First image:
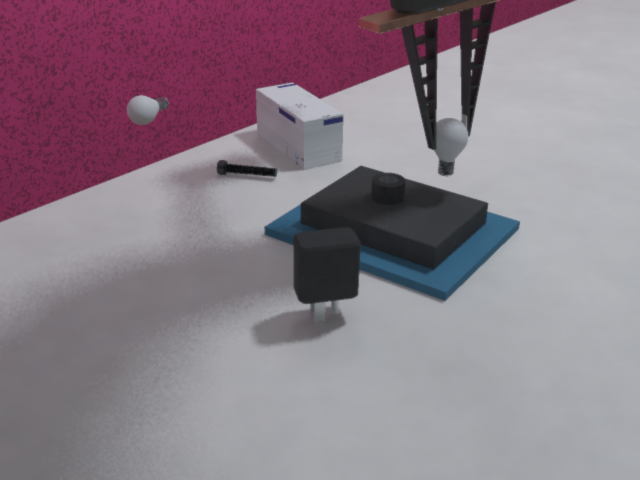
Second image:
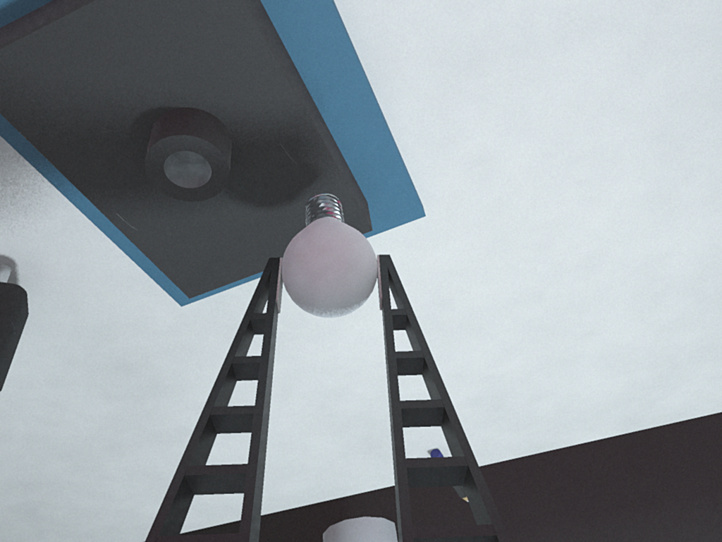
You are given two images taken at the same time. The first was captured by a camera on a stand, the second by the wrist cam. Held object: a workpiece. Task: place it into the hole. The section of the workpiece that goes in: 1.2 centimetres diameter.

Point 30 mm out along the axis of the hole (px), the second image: (177, 240)
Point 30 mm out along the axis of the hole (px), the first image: (390, 140)
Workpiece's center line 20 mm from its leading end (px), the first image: (447, 147)
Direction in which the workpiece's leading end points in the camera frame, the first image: [0.00, 0.87, 0.49]
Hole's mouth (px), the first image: (388, 179)
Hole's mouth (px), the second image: (187, 170)
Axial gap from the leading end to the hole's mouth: 1.9 mm
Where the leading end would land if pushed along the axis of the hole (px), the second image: (323, 203)
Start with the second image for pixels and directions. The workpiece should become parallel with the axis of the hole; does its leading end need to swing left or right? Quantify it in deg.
0°
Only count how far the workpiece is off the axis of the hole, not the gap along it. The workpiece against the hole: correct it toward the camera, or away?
toward the camera
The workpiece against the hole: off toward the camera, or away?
away
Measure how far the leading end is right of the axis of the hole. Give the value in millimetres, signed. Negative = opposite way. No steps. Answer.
41.0
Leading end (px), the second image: (323, 207)
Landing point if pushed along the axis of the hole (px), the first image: (445, 175)
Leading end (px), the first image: (445, 173)
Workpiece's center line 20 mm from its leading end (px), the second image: (327, 250)
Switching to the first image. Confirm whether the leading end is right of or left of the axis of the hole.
Right
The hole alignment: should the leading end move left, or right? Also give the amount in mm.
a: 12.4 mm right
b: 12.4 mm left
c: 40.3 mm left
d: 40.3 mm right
c
